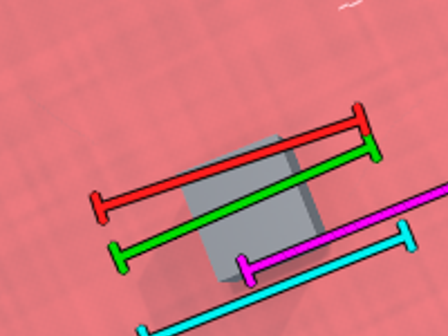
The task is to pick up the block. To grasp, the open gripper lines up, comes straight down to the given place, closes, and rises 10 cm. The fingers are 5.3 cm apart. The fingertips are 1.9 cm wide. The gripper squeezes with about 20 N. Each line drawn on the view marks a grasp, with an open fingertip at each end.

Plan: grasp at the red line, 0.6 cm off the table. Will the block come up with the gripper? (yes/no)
yes
